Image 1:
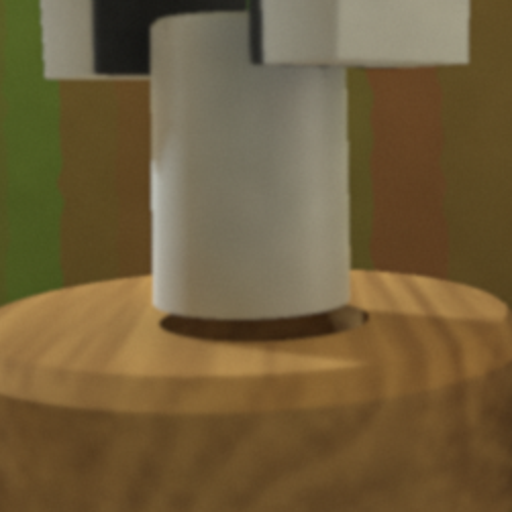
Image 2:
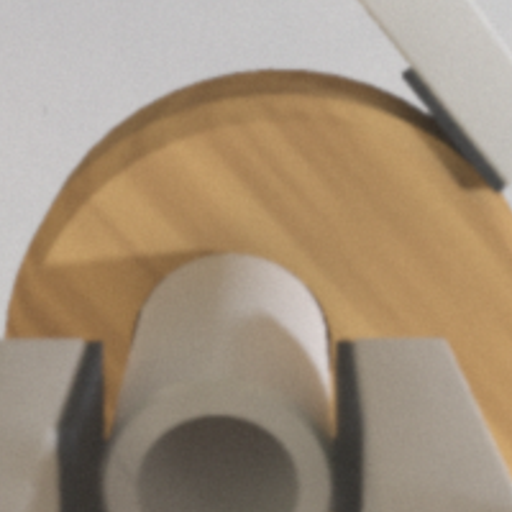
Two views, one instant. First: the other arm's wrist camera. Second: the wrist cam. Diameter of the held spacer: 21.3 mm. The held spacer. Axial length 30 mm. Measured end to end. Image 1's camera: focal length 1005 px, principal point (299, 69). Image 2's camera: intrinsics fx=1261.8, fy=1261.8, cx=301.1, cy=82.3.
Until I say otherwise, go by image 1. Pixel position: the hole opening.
(264, 318)

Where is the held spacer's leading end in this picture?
(252, 299)

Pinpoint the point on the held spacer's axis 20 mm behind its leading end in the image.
(249, 115)

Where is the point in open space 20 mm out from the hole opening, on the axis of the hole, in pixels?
(260, 136)

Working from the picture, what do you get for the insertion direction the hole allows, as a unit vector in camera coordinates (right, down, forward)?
[0.03, 1.00, -0.04]

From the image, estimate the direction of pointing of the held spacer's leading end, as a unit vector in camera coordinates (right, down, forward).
[0.02, 1.00, -0.05]

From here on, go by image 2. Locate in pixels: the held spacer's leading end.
(231, 342)

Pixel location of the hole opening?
(231, 349)

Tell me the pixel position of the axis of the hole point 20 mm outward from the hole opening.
(224, 435)

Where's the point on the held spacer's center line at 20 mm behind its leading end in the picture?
(223, 431)

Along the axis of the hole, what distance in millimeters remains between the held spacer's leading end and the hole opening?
2.4 mm

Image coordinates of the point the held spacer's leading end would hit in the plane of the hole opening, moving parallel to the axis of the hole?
(232, 334)

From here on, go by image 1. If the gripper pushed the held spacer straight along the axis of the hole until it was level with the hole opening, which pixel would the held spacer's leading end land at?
(252, 321)

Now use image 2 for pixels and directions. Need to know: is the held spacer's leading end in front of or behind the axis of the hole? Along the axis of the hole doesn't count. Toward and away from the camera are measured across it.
In front

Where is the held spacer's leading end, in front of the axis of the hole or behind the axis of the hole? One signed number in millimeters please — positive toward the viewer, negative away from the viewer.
1.9
